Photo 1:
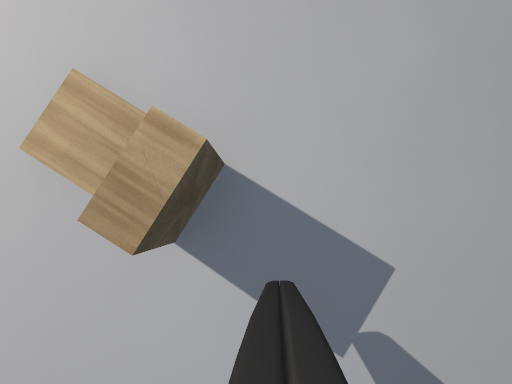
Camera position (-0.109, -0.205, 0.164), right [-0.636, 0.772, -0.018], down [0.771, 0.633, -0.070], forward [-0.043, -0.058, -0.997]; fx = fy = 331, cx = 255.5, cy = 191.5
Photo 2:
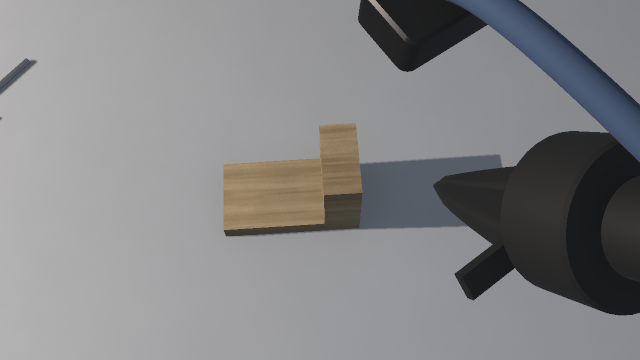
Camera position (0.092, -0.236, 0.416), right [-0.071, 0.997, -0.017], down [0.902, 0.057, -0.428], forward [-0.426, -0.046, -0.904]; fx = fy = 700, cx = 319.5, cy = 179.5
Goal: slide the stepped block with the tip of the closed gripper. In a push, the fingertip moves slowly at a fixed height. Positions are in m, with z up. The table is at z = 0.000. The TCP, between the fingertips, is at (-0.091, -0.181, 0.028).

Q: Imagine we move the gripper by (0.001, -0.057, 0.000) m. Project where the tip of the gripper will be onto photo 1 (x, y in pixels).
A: (171, 198)

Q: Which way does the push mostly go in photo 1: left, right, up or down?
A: left

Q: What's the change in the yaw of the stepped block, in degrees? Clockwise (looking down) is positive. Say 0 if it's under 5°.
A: 0
